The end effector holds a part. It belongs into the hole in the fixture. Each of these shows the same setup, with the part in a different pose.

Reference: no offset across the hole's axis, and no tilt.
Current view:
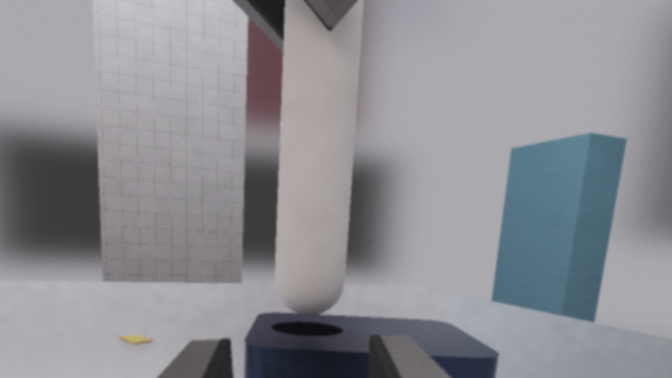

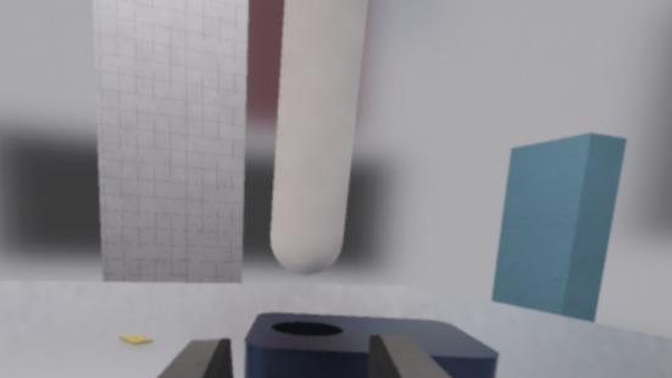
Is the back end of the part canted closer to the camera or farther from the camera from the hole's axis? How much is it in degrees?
closer, 5°
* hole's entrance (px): (307, 328)
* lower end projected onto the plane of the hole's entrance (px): (301, 328)

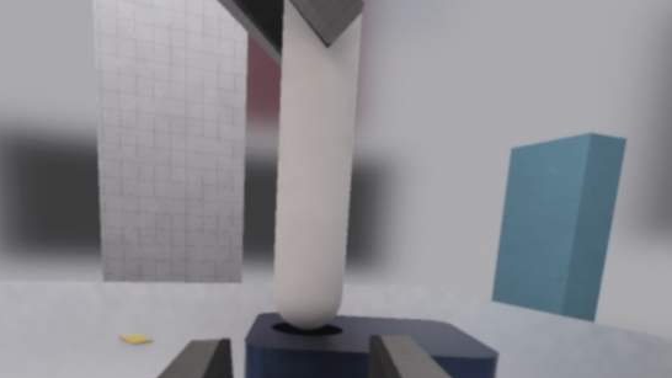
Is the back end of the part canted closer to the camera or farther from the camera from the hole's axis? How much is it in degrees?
0°
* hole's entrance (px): (307, 328)
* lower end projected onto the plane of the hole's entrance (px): (306, 328)

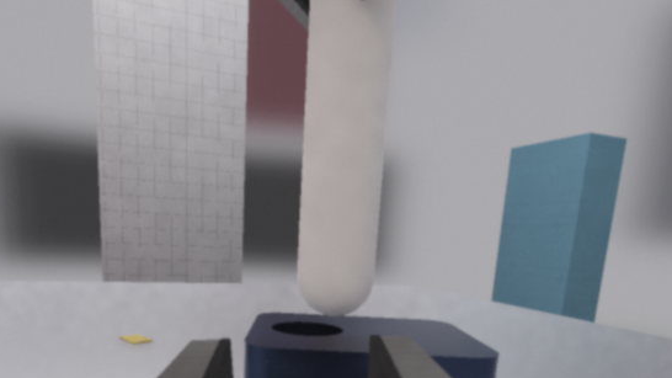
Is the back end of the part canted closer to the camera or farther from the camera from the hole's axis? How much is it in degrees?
0°
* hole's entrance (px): (307, 328)
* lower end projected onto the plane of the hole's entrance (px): (331, 337)

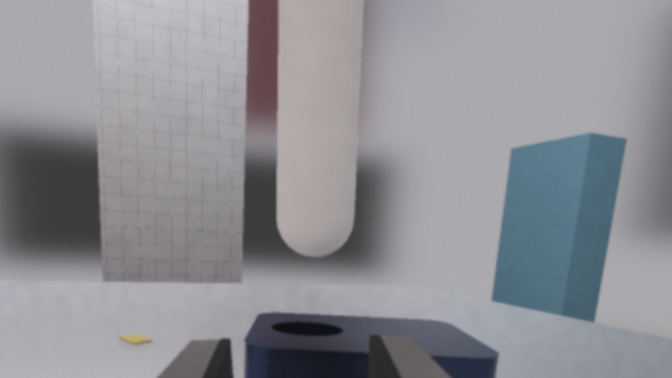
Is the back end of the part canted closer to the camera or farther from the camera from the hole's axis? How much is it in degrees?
0°
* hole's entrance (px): (307, 328)
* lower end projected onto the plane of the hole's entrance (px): (309, 335)

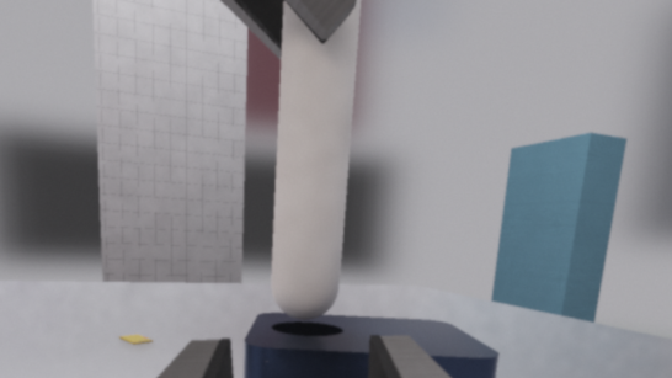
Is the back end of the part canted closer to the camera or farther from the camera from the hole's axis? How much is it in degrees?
closer, 1°
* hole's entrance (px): (307, 328)
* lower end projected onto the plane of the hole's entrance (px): (302, 325)

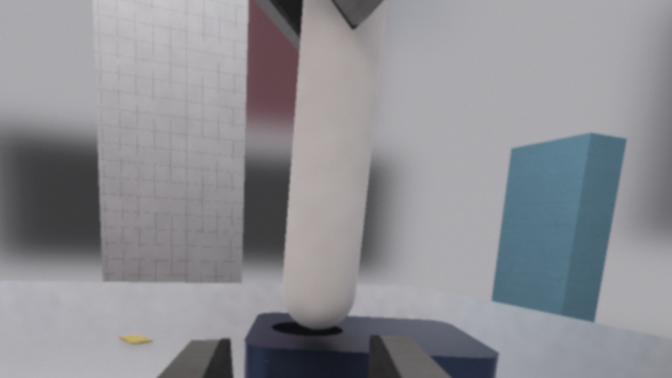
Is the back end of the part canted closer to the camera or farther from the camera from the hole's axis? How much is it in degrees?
closer, 1°
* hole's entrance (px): (307, 328)
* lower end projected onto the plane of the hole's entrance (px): (315, 334)
